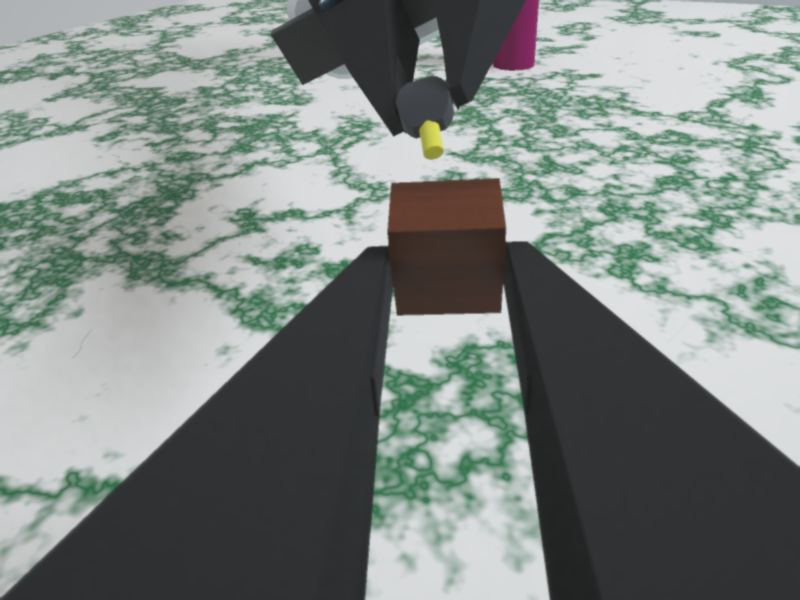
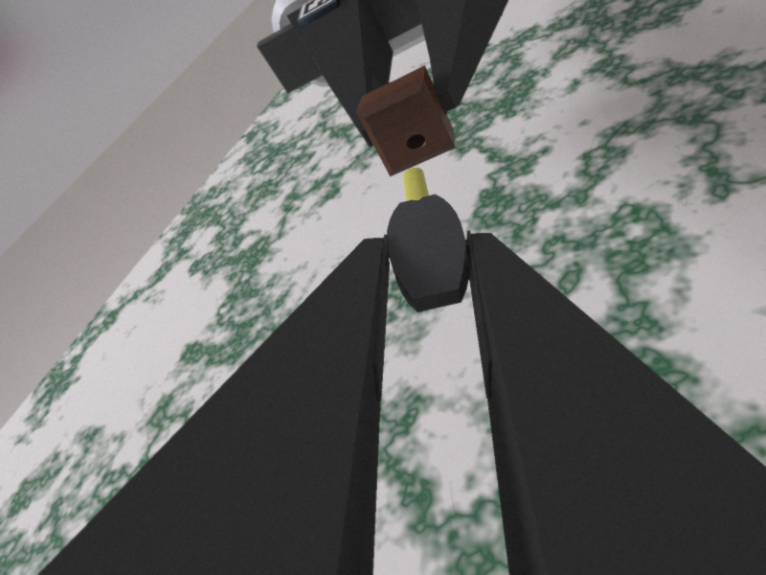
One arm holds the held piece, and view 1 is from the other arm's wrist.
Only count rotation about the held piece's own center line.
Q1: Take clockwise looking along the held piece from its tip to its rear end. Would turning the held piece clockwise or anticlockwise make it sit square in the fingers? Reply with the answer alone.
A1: Anticlockwise
